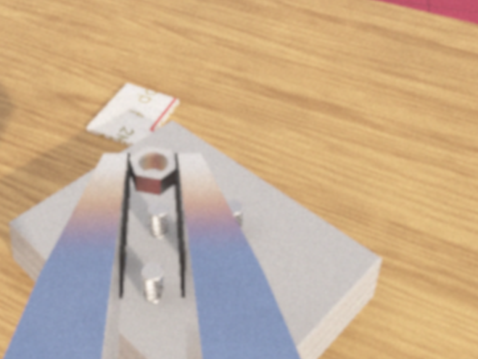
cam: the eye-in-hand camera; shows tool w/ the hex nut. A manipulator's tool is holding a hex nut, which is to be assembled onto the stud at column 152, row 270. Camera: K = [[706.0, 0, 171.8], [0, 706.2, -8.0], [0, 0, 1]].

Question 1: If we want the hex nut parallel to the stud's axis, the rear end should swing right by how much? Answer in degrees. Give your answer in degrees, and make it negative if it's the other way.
-0.4
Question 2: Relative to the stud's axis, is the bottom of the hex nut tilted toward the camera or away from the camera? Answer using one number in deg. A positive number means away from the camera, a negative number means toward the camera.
-0.8
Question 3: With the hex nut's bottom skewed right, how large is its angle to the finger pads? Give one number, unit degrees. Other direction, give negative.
-0.6
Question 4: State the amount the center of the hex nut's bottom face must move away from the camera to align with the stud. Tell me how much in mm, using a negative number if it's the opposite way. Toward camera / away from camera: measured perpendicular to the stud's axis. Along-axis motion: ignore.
7
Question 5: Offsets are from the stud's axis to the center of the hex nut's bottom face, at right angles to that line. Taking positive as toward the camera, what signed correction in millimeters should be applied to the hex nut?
-7 mm
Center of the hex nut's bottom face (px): (153, 179)
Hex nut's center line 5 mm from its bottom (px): (153, 162)
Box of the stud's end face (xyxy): [141, 261, 163, 280]
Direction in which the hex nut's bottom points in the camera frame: [-0.02, 0.88, 0.47]
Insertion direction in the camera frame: [-0.02, 0.87, 0.49]
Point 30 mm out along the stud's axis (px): (153, 186)
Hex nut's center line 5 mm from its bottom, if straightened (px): (153, 162)
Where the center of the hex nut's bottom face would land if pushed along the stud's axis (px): (152, 293)
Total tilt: 0.9°
